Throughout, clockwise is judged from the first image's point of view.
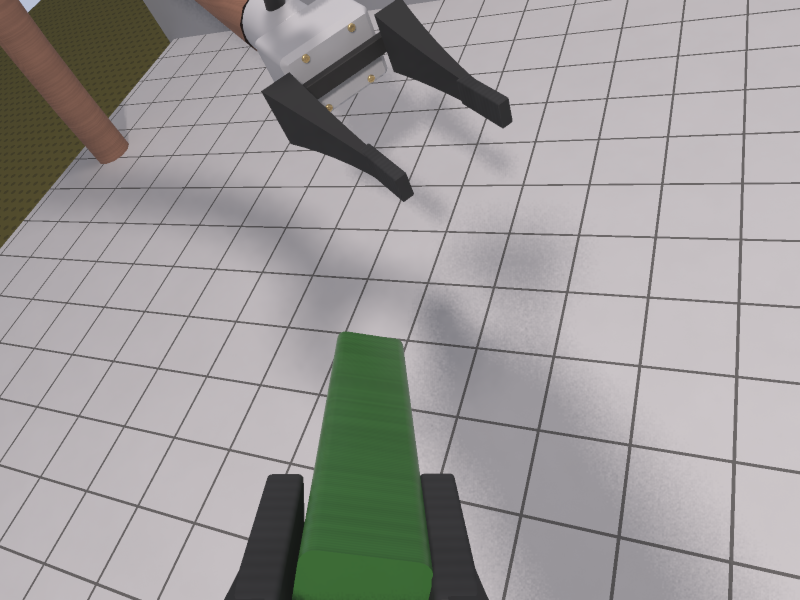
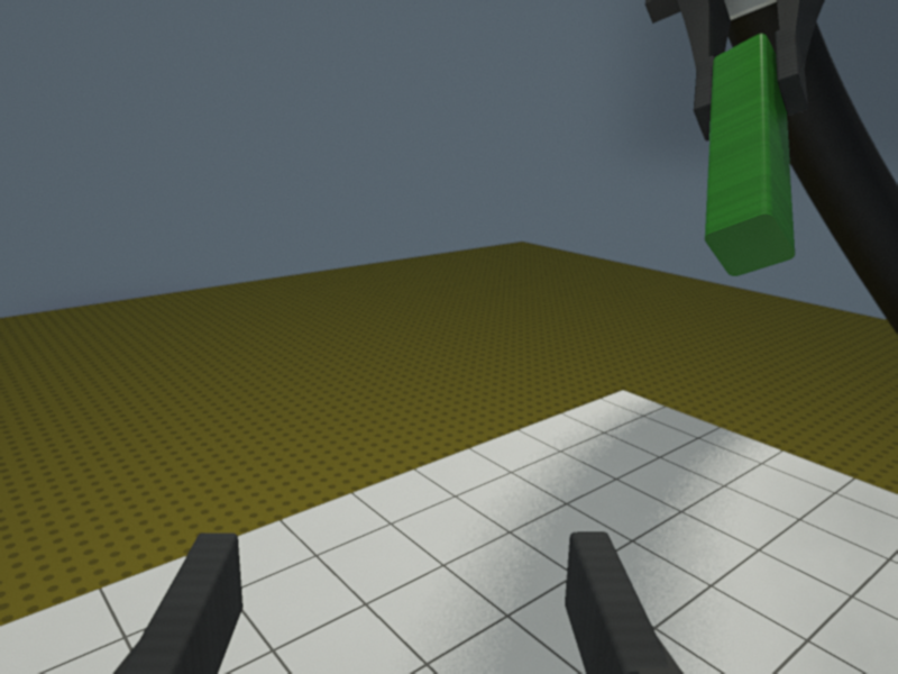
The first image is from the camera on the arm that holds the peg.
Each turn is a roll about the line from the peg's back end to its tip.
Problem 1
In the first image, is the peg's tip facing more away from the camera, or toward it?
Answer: Away

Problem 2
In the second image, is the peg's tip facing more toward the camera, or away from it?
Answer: Toward

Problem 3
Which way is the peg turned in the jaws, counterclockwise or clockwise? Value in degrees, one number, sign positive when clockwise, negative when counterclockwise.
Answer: 9
